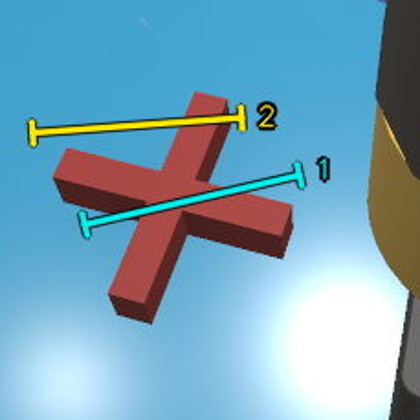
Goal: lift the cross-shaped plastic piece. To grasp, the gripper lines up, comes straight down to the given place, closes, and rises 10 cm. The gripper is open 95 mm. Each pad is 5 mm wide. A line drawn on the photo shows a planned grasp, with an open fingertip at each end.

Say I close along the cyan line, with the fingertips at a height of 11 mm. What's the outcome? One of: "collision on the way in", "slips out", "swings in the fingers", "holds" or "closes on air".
holds
